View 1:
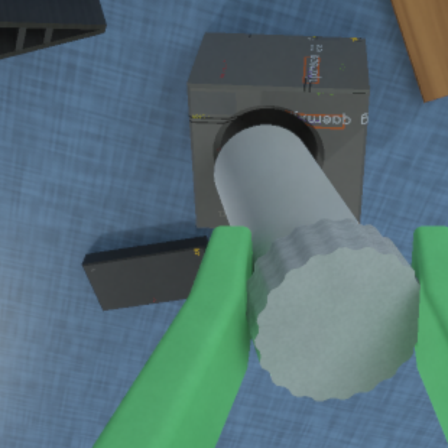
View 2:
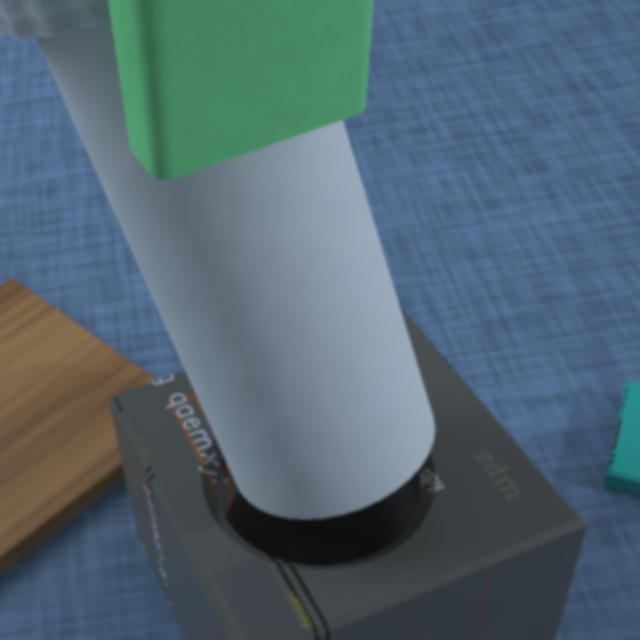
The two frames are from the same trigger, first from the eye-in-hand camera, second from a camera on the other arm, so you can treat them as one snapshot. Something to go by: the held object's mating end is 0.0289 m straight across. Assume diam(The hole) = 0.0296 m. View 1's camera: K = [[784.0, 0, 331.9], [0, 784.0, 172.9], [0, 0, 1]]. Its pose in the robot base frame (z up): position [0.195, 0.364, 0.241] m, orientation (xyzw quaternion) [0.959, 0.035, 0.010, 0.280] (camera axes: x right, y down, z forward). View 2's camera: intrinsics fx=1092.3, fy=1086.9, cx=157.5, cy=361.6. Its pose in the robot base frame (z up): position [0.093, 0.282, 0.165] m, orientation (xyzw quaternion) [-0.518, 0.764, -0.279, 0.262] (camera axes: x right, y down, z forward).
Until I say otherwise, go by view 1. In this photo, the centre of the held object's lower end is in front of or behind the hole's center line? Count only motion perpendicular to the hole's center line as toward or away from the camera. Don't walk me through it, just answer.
Behind
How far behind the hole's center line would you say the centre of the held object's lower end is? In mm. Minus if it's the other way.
+2
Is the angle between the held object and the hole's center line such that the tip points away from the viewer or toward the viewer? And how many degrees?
Away, 12°
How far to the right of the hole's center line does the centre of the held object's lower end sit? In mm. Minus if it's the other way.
-1
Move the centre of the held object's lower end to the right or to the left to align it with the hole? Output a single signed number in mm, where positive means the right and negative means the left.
+1
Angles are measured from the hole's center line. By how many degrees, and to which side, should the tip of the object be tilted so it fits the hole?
14° to the right
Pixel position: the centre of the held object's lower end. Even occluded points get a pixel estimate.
(262, 170)
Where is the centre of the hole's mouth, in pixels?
(268, 154)
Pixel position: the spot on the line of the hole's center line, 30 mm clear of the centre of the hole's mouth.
(261, 212)
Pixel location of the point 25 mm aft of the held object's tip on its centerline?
(280, 204)
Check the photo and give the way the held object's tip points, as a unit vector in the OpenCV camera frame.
[-0.27, -0.38, 0.89]
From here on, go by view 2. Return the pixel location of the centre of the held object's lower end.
(333, 449)
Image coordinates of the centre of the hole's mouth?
(316, 472)
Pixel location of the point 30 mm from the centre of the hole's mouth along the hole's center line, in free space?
(314, 323)
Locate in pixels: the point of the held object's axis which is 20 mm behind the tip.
(291, 338)
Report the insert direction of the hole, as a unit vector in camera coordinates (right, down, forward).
[0.11, 0.70, 0.71]
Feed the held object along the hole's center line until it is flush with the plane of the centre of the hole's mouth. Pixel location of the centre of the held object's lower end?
(333, 475)
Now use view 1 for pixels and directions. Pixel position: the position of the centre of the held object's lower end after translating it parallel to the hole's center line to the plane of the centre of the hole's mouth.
(263, 159)
